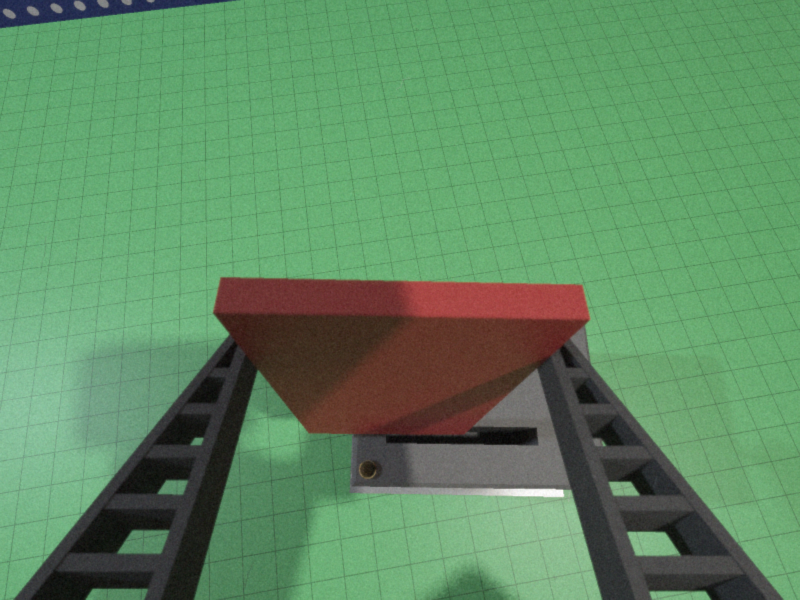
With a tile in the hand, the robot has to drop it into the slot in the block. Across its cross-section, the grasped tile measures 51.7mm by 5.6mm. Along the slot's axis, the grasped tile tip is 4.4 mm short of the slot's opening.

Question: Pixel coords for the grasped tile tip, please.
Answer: (386,425)
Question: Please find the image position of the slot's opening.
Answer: (461,435)
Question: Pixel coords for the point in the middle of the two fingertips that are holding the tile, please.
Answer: (397,328)
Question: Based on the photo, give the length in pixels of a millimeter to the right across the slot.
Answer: 2.9
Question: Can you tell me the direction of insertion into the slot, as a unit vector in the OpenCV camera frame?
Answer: [0.01, 0.34, 0.94]
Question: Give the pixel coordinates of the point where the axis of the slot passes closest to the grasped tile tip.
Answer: (463,434)
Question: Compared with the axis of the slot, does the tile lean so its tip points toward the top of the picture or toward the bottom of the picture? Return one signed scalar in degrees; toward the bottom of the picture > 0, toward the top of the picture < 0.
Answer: 6.9
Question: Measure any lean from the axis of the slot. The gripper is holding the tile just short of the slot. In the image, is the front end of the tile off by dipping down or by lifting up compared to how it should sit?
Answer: down
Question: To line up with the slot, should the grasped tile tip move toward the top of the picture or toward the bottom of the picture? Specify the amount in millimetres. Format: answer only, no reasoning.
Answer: down, 3 mm
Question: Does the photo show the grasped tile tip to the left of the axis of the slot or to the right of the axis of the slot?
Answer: left
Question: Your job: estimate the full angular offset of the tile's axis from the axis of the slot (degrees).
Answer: 7.4°
